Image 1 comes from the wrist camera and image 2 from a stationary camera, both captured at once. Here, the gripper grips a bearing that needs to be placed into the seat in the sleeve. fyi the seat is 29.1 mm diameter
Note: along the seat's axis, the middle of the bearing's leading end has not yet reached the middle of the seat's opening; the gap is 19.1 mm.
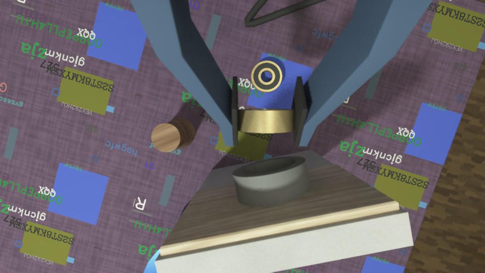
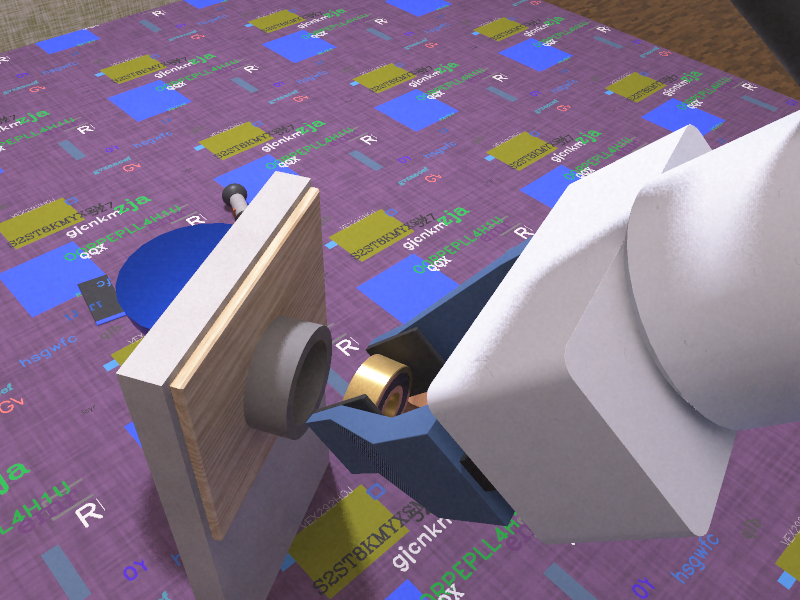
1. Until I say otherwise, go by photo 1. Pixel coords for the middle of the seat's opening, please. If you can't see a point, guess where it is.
(268, 165)
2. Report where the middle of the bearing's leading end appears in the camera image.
(265, 130)
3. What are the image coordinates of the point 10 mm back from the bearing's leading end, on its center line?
(265, 110)
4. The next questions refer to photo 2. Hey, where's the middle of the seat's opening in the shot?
(310, 382)
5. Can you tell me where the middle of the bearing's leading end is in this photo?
(362, 395)
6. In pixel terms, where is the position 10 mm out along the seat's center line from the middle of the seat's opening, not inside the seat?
(338, 390)
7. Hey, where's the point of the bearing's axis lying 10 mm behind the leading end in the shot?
(389, 407)
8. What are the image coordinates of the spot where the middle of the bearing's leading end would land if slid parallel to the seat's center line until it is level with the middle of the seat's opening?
(307, 380)
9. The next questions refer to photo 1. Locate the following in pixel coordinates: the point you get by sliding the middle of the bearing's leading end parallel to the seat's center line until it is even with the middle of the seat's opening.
(273, 166)
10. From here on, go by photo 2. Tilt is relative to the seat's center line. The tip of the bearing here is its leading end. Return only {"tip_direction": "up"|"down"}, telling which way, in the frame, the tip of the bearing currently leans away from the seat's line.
{"tip_direction": "up"}
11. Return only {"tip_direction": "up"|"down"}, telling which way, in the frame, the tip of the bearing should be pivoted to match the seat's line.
{"tip_direction": "down"}
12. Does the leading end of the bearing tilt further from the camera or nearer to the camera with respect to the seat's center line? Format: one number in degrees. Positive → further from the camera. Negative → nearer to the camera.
8
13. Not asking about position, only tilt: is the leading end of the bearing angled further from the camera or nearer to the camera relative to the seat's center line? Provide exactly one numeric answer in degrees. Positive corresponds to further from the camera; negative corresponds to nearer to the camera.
8
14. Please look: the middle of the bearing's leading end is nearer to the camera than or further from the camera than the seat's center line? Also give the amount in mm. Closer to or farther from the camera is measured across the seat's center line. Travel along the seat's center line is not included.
4.0 mm nearer
